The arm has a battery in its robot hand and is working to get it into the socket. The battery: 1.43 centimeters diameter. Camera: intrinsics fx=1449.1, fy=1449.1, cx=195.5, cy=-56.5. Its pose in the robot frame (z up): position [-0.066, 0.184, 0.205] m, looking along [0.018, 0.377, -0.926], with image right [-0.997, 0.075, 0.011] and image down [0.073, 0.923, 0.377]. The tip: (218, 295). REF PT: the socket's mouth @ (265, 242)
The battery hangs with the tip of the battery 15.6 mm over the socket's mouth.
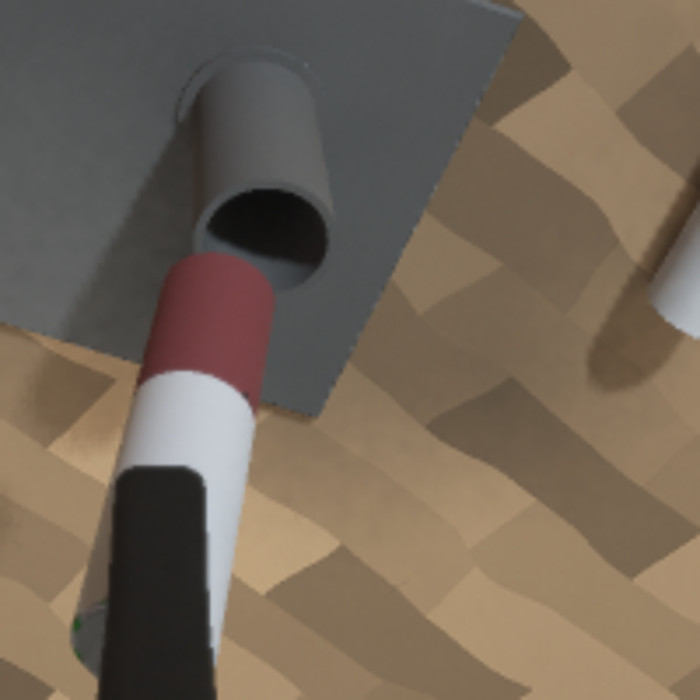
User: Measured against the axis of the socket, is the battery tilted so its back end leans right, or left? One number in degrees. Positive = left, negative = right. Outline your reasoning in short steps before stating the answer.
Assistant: Tip at (218, 295)
20 mm back along its center line: (192, 415)
If it were straight, that would be at (223, 402)
The difference has a component of 31.4 px left
At about 8.86 px/mm, that's 31.4 / 8.86 = 3.5 mm
Its back end leans asin(3.5 / 20) = 10° that way, so its tip points right
Final answer: 10

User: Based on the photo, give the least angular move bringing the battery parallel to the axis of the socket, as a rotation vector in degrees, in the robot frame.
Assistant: [5, -10, 0]

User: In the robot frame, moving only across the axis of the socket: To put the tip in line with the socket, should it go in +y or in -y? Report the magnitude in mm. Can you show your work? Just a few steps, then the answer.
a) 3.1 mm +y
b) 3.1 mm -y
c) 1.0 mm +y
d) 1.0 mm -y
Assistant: Move right ≈ 6.6 mm, along [-1.00, 0.00, 0.00]
Move away from the camera ≈ 3.1 mm, along [0.00, 1.00, 0.00]
y: 6.6 × 0.0 + 3.1 × 1.0 = 3.1 mm
Final answer: a

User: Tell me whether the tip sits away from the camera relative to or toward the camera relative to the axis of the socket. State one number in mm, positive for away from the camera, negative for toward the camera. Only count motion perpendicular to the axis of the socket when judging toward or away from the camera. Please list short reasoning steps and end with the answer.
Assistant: Tip at (218, 295), socket at (265, 242)
Gap along the axis ≈ 15.6 mm
Pushed straight in, it lands at (215, 225)
Its miss has a component of 19.4 px toward the camera
Scale that way ≈ 6.27 px/mm
Offset = 19.4 / 6.27 = 3.1 mm
Final answer: -3.1

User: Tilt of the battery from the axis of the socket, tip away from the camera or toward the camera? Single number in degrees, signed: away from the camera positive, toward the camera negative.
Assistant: -6

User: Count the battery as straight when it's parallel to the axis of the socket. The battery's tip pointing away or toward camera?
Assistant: toward
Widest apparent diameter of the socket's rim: 125 px
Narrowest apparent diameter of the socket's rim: 105 px
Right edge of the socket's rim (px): (328, 237)
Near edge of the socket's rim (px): (262, 188)
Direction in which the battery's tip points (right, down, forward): [0.16, -0.47, 0.87]
